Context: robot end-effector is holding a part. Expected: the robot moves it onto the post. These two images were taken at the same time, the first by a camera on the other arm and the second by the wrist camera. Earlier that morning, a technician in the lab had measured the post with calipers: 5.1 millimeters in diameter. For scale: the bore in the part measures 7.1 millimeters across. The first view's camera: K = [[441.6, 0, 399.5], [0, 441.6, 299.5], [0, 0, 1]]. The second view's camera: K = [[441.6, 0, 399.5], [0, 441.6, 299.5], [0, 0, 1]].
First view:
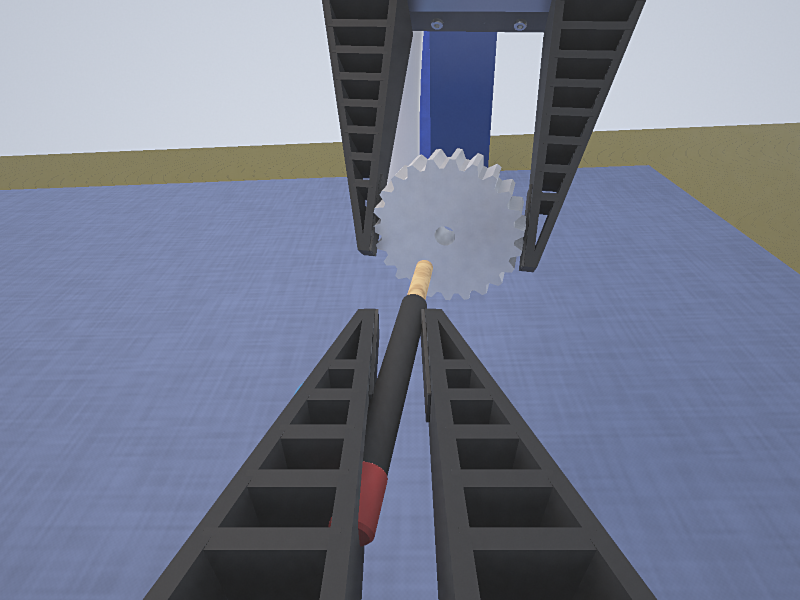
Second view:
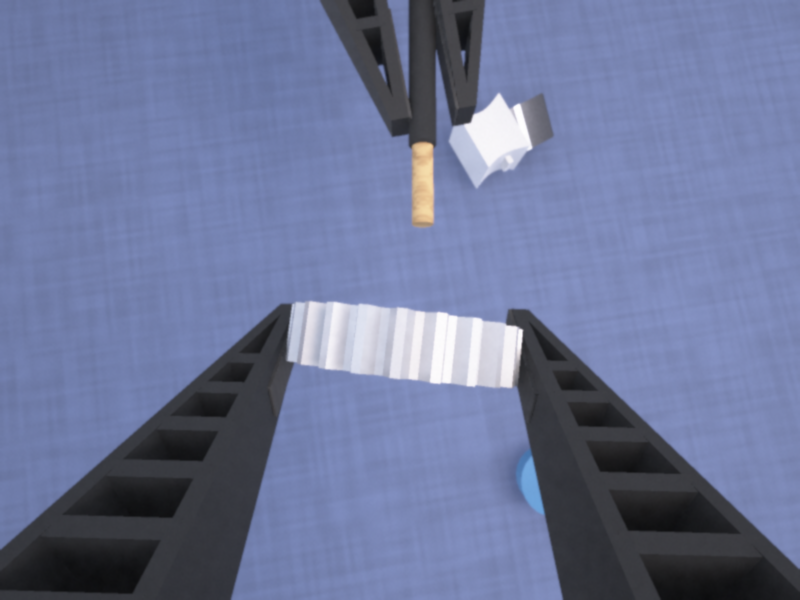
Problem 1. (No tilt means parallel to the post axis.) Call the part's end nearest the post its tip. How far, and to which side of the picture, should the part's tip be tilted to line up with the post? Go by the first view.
6.3° to the right
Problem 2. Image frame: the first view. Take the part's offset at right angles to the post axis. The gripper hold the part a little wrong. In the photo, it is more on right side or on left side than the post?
Right side
